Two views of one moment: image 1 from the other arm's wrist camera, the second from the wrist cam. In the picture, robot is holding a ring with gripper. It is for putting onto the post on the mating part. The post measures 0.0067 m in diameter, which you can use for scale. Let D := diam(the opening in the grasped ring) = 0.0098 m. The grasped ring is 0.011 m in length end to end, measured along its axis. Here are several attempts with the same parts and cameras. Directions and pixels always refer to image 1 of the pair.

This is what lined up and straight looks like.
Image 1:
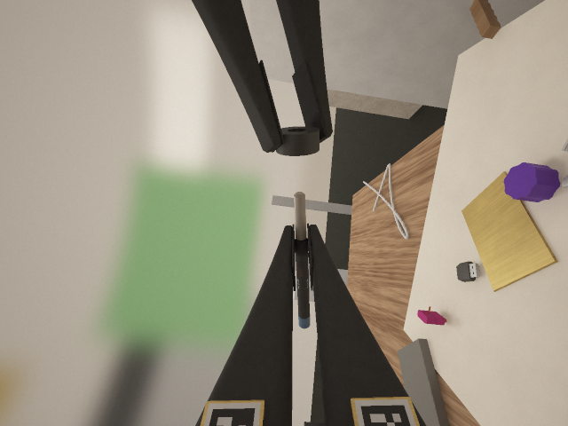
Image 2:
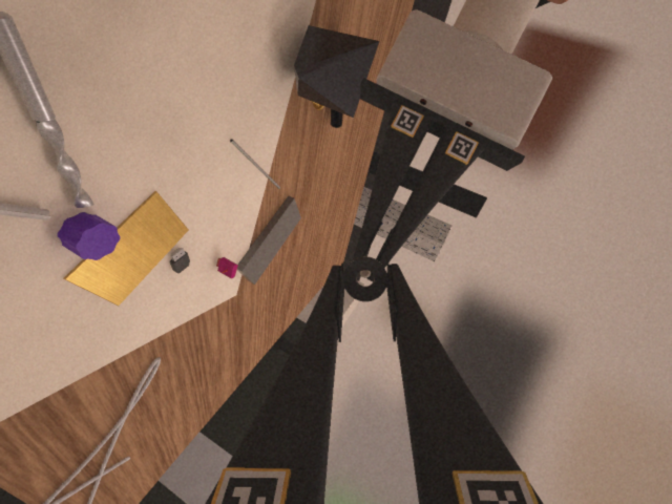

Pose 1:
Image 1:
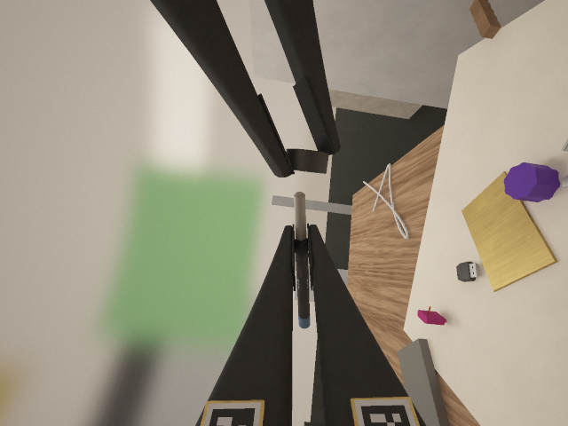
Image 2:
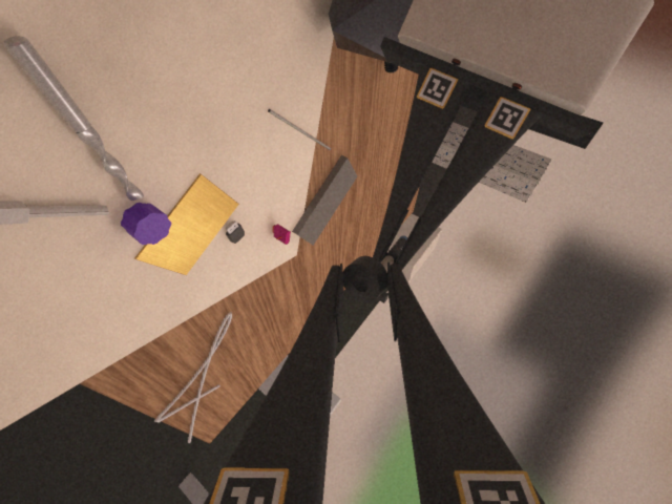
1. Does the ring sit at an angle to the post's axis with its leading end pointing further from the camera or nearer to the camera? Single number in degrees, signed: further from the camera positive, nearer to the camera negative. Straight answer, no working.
-19

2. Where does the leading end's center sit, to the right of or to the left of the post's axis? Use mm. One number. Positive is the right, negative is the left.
3.7

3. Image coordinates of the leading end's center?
x=305, y=171

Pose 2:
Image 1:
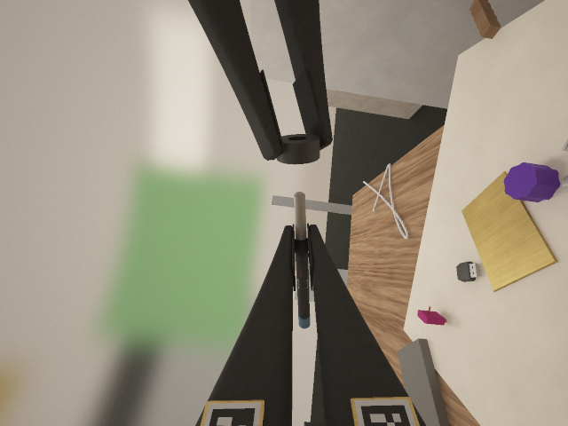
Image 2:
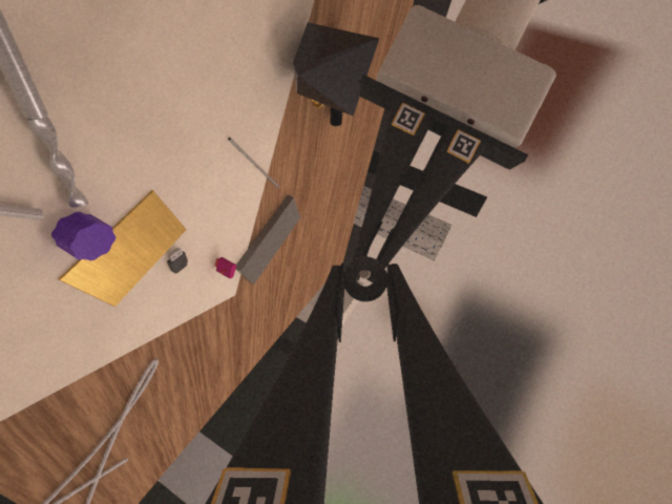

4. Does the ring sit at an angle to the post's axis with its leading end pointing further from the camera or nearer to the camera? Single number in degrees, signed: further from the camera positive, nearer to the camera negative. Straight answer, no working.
0

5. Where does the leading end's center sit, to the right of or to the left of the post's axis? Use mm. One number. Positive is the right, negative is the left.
0.0

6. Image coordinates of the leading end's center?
x=298, y=158

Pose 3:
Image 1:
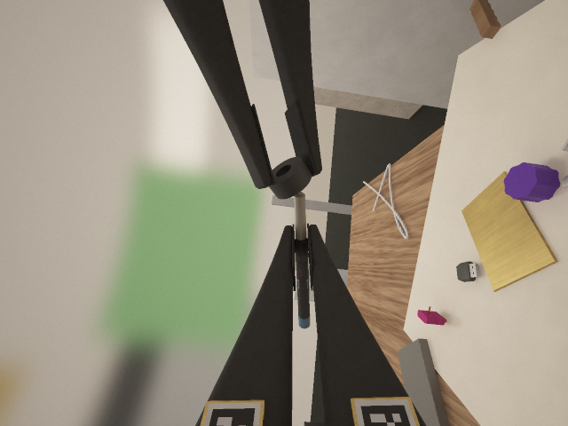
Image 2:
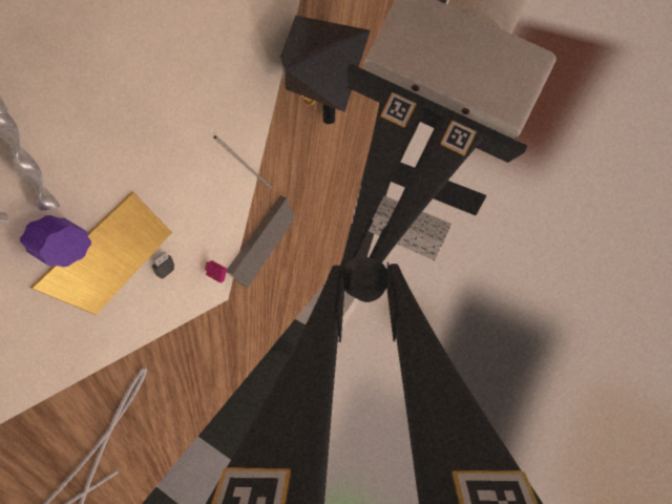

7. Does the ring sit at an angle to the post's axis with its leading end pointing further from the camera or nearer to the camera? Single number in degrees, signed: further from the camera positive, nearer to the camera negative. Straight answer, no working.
9

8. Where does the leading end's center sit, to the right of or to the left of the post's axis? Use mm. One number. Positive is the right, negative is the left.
-3.0

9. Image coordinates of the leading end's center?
x=293, y=185

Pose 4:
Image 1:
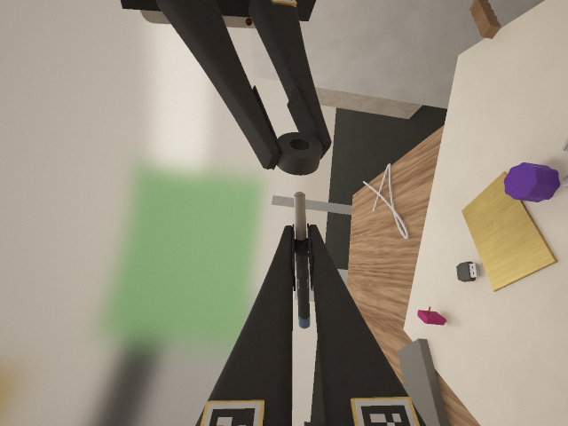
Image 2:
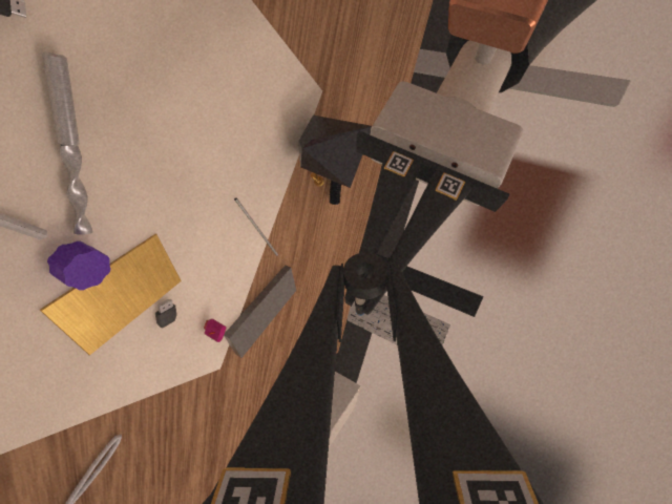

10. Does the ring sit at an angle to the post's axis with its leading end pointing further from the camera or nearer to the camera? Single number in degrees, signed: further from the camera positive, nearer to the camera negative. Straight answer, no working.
20

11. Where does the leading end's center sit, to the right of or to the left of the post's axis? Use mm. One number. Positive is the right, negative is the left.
-0.7

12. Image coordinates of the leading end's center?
x=296, y=161
